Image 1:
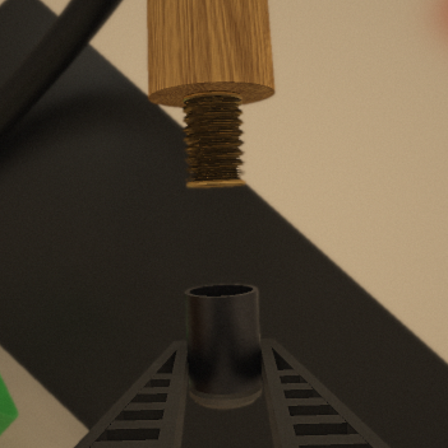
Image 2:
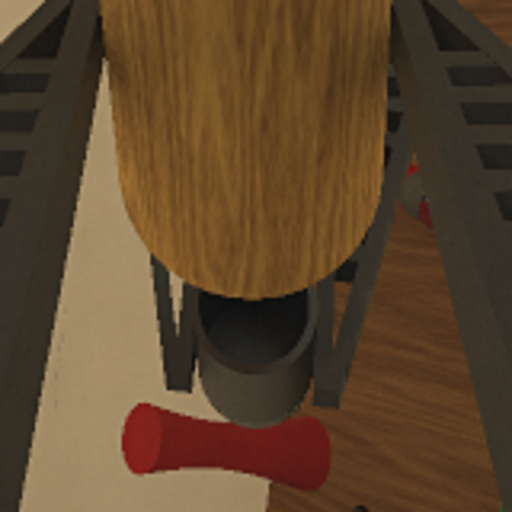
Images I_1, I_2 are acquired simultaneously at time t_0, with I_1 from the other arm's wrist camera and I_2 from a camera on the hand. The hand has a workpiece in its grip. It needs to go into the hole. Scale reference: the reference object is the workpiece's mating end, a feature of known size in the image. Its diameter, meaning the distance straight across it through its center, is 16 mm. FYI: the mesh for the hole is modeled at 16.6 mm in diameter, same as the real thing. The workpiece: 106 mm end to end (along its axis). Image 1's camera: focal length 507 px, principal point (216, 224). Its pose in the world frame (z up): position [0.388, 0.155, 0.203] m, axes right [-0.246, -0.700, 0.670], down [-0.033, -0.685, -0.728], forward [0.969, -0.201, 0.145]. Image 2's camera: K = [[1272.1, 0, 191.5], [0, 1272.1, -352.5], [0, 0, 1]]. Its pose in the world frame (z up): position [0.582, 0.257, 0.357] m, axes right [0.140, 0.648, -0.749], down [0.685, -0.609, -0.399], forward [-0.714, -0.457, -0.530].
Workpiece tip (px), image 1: (216, 186)
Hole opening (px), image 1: (221, 290)
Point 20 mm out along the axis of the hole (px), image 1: (217, 213)
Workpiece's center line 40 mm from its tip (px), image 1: (208, 28)
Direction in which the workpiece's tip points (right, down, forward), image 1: [0.05, 1.00, 0.05]
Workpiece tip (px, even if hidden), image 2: (251, 233)
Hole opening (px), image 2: (253, 304)
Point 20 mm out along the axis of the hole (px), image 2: (252, 253)
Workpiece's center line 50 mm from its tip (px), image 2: (246, 48)
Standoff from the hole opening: 26.9 mm
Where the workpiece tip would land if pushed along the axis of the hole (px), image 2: (253, 304)
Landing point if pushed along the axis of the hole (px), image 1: (221, 290)
